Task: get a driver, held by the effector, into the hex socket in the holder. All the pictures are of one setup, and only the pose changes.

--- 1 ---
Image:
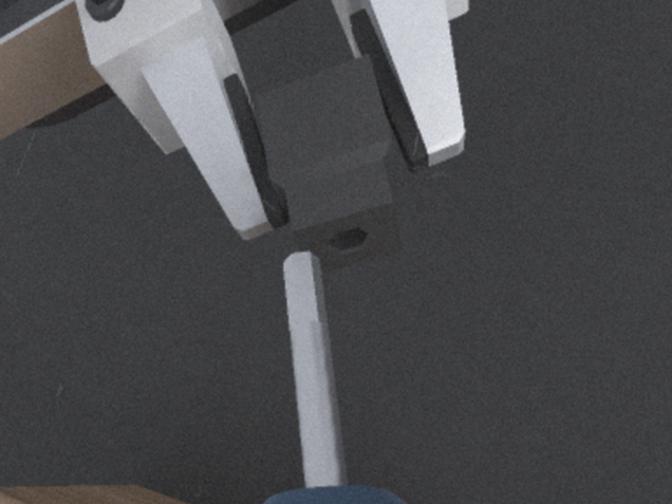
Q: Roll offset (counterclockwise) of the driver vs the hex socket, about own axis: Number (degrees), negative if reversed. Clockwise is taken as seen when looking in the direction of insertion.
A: -12
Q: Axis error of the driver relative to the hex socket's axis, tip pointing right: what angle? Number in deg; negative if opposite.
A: 2

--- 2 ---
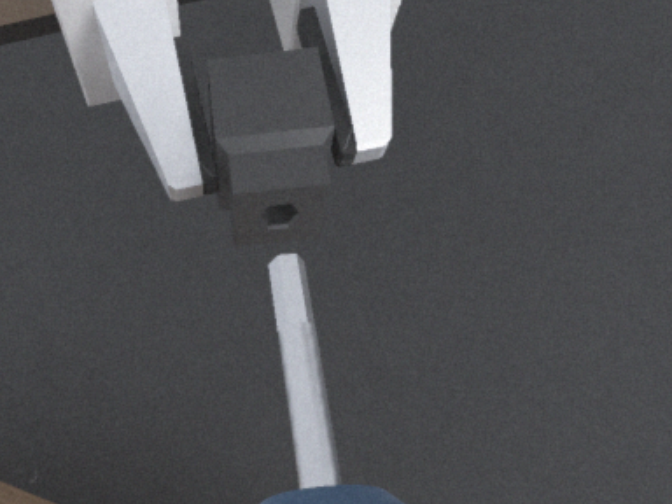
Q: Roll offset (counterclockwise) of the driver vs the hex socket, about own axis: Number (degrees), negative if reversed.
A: 0
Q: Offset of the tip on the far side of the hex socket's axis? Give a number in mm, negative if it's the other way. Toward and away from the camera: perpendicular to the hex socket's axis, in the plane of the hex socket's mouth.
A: 0.0
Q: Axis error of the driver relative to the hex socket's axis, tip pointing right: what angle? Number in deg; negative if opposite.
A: 0

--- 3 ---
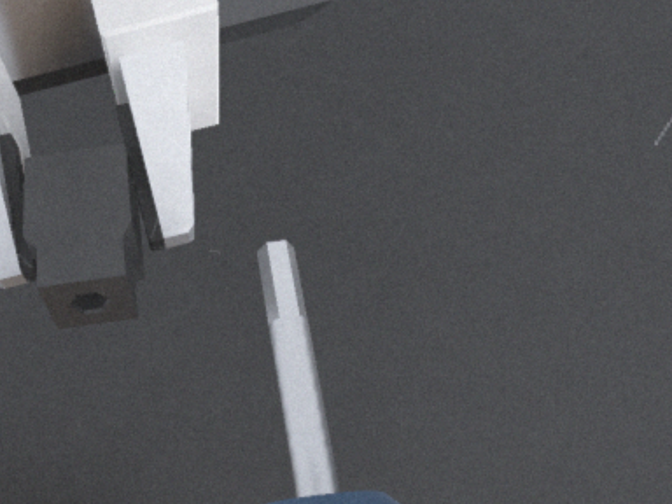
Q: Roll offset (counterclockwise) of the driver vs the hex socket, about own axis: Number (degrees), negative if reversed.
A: 0
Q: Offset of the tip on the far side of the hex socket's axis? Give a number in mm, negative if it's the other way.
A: -11.7

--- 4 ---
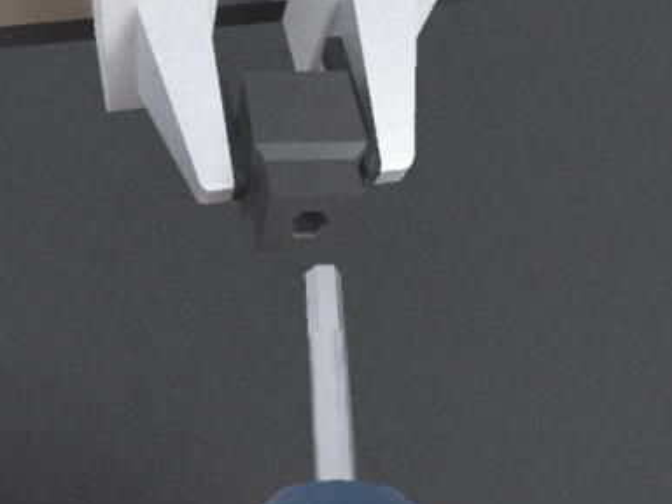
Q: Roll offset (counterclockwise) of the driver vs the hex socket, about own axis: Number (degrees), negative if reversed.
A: 5
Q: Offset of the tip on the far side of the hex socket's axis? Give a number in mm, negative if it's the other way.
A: 1.5
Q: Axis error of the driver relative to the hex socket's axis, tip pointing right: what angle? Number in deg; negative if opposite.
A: 6

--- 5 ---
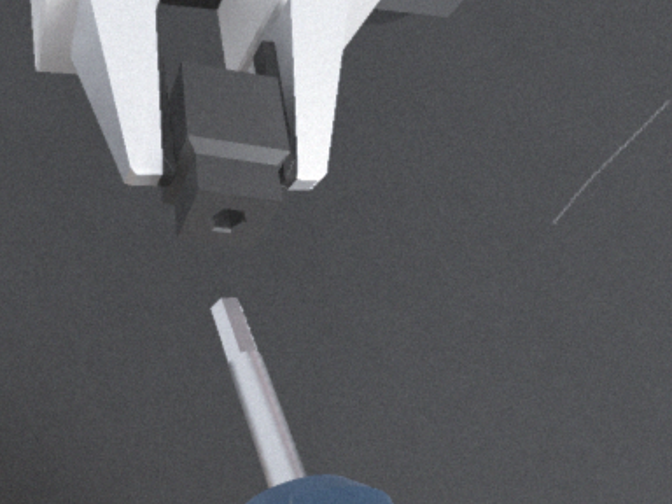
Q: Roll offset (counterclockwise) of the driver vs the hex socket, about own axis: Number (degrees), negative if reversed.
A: 5
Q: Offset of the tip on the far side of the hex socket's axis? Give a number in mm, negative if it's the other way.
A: 3.6
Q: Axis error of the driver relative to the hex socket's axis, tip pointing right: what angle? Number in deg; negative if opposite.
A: -11

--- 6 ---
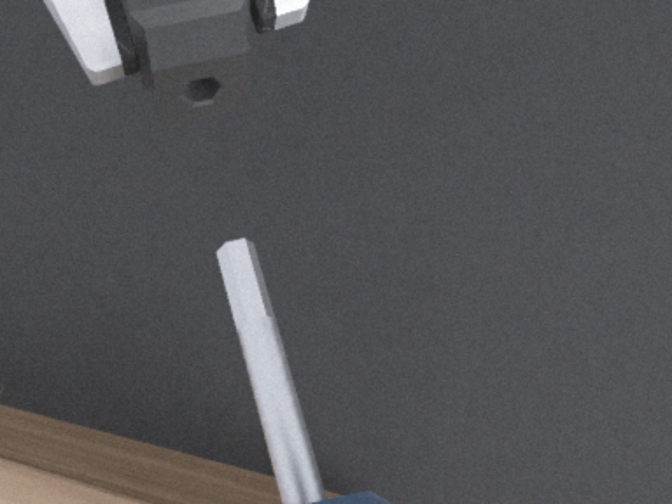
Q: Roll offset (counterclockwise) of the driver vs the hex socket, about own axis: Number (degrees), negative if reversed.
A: 0
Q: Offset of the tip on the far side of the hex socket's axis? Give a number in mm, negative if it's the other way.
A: -1.3
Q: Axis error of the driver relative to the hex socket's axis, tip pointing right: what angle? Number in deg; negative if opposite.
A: -3
